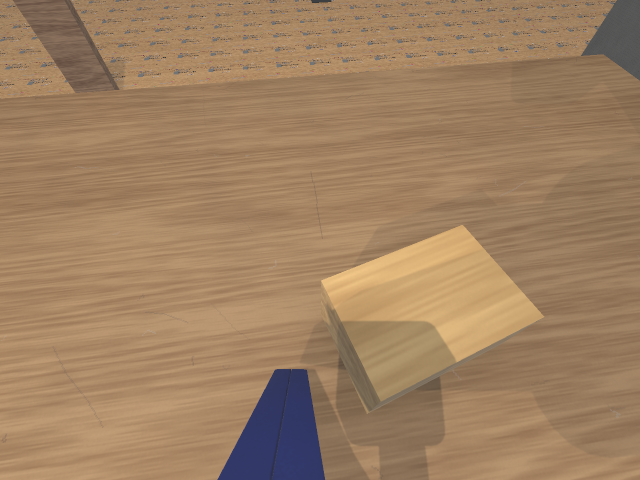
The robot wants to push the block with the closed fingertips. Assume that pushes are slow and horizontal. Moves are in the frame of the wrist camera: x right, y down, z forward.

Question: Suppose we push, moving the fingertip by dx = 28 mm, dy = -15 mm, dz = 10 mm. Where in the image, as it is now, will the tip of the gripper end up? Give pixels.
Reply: (369, 325)

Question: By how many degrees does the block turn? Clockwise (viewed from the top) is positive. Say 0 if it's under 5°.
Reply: 7
